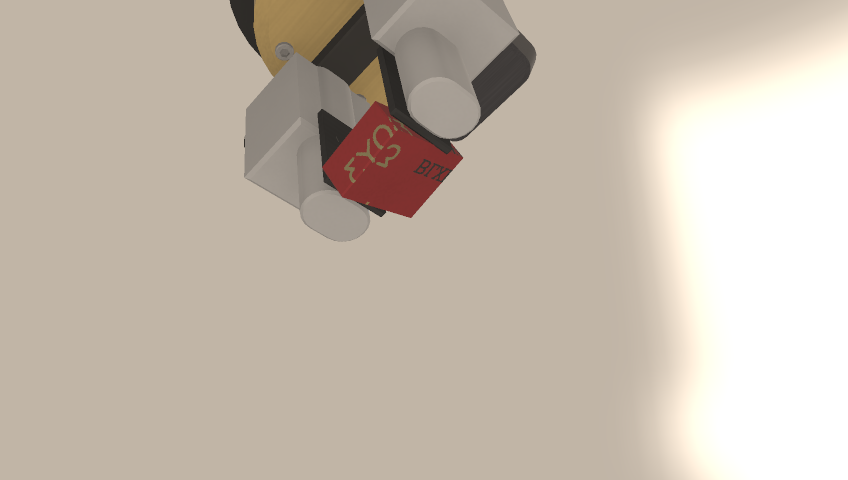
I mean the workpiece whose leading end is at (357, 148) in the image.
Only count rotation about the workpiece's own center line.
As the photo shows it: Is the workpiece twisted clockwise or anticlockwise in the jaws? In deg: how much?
Anticlockwise, 7°
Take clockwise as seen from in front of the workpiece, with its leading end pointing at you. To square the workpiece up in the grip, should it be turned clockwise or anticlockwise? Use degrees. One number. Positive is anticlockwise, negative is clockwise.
-7
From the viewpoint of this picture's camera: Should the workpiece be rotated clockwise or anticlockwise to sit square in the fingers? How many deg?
Clockwise, 7°
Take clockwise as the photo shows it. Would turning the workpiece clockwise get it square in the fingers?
Yes
